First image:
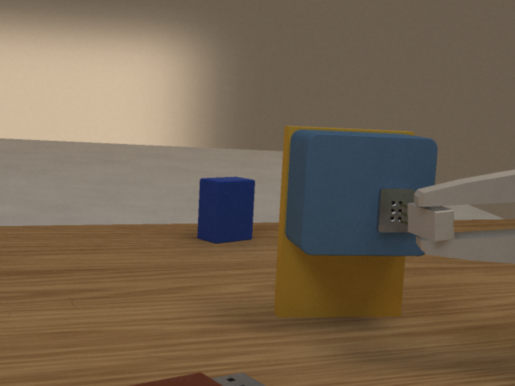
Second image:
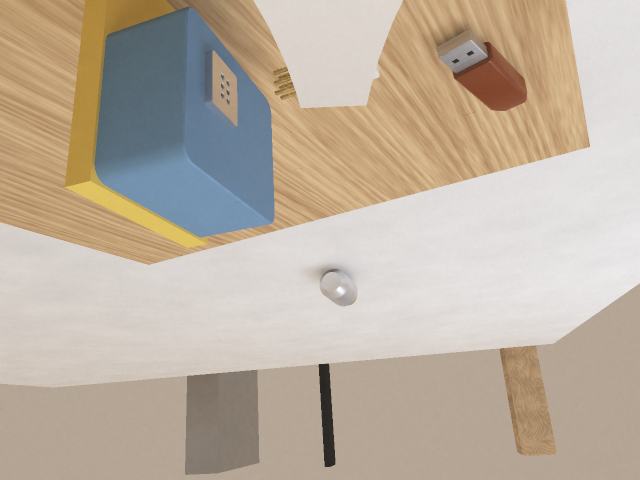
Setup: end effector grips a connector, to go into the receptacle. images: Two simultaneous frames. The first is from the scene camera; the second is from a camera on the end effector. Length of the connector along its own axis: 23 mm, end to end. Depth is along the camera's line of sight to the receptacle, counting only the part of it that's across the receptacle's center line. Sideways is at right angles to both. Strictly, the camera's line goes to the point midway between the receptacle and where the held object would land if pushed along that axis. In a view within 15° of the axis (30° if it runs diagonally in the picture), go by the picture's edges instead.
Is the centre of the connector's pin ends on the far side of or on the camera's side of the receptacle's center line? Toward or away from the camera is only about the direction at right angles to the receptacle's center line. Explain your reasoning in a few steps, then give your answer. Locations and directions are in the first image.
The first image: leading end at (405, 212), receptacle at (396, 210)
The second image: leading end at (277, 85), receptacle at (225, 89)
Let g be the gap along the axis, d the offset away from the first image's camera, and s the offset downward in the first image
s ≈ -0.5 mm
In the first image it looks 2.6 mm out along the axis: 0.4 g + 0.92 d = 2.6
In the second image it looks 11.5 mm out along the axis: 0.92 g - 0.21 d + 0.34 s = 11.5
Solving: g = 12.1 mm, d = -2.4 mm
Answer: camera's side

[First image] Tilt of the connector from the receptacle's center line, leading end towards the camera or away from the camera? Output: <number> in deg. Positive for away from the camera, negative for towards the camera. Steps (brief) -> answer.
Leading end at (405, 212)
20 mm back along its center line: (439, 224)
If it were straight, that would be at (432, 223)
The difference has a component of 5.9 px away from the camera
At about 3.24 px/mm, that's 5.9 / 3.24 = 1.8 mm
Its tail end leans asin(1.8 / 20) = 5° that way, so its leading end points towards the camera
Answer: -5

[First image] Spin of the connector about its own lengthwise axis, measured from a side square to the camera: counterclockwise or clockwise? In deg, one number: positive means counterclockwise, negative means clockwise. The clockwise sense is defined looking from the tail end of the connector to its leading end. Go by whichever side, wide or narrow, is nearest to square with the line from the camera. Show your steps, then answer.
Across its leading end, its midline runs from (405, 203) to (405, 221)
Square to the camera, that would run from (408, 203) to (402, 221)
So it's rolled about 22° counterclockwise
Answer: 22
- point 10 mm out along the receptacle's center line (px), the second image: (264, 78)
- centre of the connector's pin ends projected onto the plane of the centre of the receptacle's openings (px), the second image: (230, 98)
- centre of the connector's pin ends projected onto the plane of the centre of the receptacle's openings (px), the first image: (390, 206)

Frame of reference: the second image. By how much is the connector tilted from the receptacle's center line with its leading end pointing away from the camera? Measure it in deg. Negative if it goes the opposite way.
4

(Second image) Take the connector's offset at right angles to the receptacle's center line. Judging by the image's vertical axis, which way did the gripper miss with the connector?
Down

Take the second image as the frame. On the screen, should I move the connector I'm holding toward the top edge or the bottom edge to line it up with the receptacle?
top
